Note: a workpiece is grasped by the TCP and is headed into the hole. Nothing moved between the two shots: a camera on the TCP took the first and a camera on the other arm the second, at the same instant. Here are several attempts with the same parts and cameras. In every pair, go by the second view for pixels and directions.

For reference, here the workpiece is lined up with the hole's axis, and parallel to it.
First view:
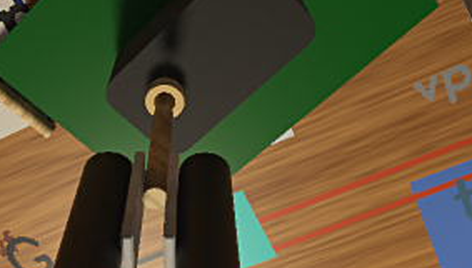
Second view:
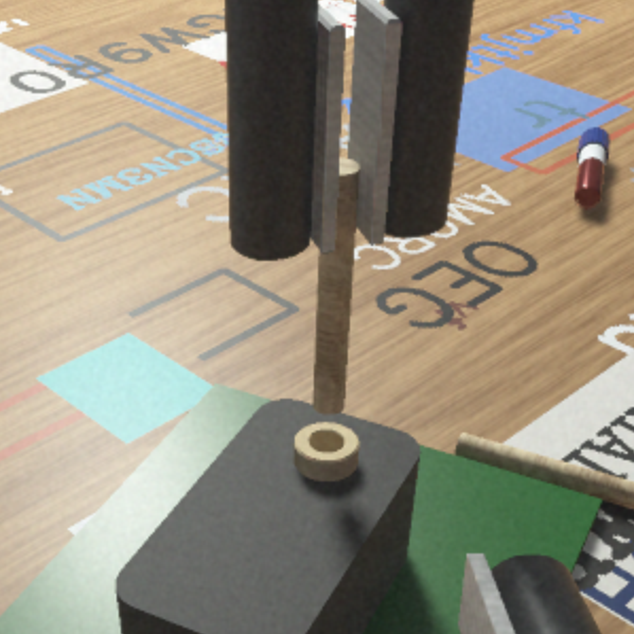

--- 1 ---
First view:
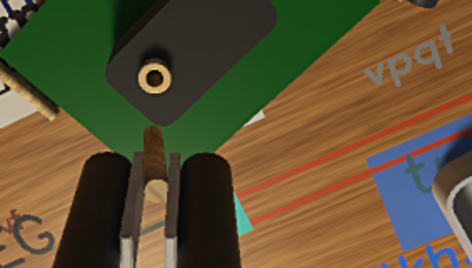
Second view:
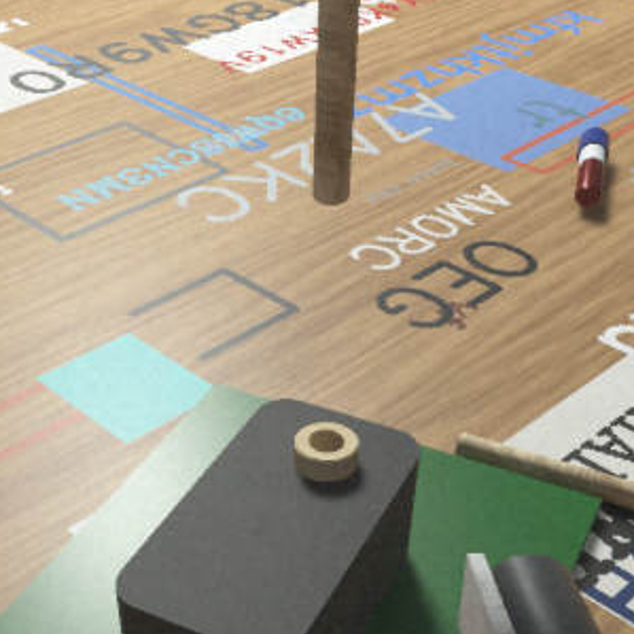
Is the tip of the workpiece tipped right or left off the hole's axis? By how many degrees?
0°
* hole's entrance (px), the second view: (326, 440)
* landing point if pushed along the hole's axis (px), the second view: (319, 435)

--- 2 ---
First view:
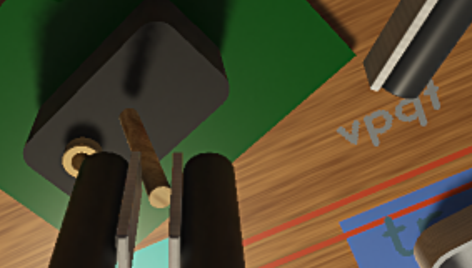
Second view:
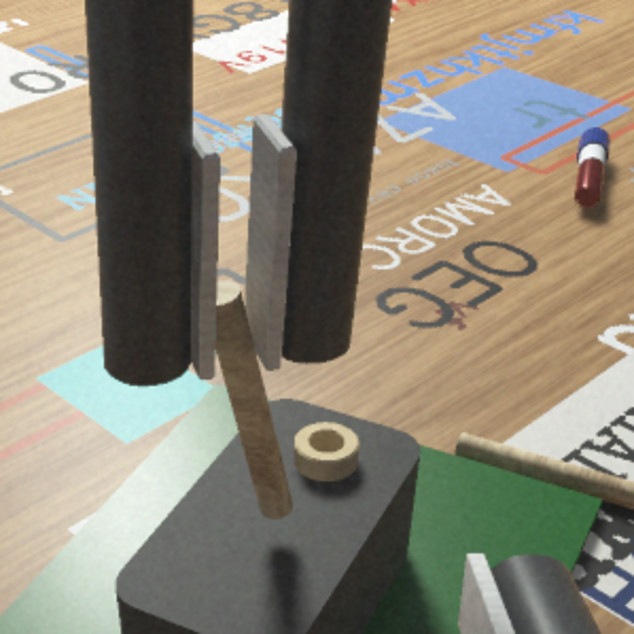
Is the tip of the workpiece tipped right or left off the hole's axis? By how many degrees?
11° right
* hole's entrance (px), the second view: (326, 440)
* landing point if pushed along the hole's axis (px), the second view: (276, 510)

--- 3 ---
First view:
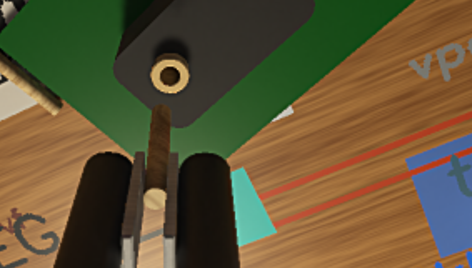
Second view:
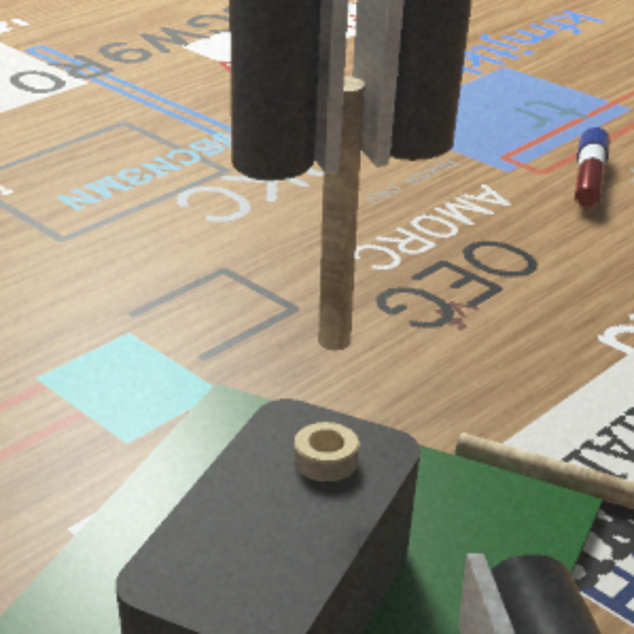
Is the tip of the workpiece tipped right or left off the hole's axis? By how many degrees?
1° right
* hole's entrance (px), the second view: (326, 440)
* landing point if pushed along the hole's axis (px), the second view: (330, 426)

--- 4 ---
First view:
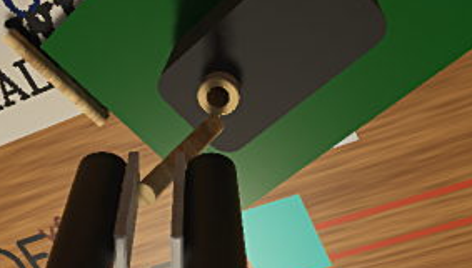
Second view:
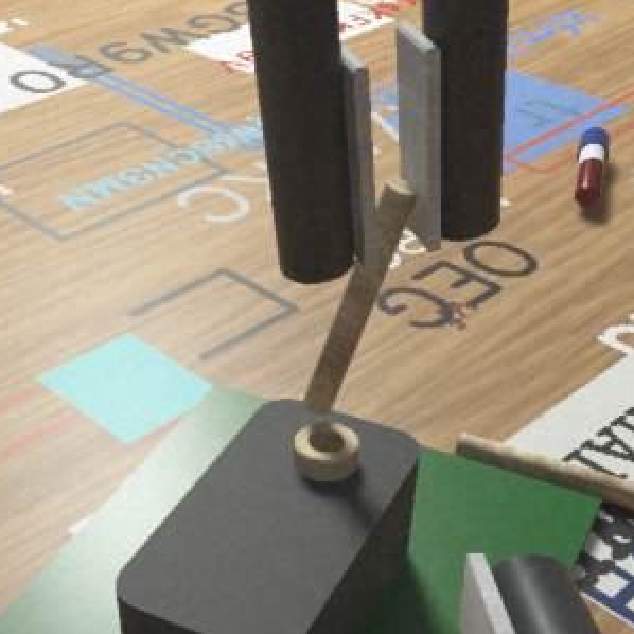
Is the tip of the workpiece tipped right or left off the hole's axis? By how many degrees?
16° left
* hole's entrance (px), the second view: (326, 440)
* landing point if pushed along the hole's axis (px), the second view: (315, 418)

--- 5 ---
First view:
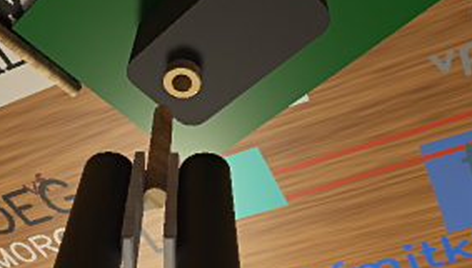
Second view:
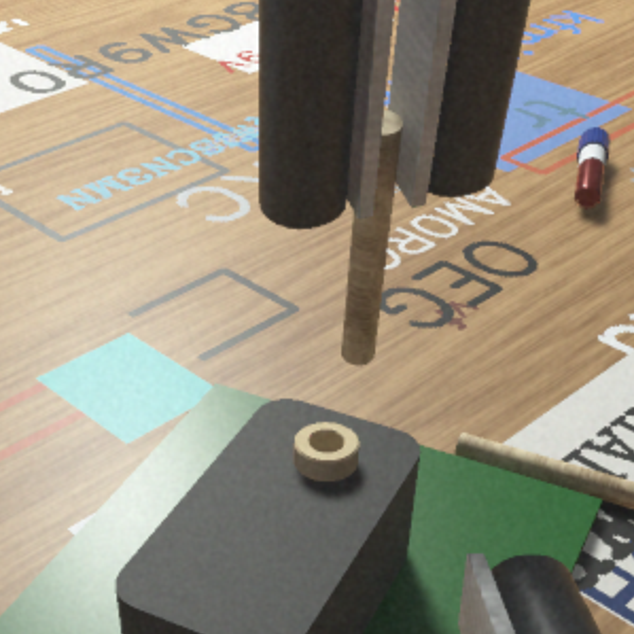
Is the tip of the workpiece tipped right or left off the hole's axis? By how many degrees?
1° left
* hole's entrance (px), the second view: (326, 440)
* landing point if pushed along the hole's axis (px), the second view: (351, 445)
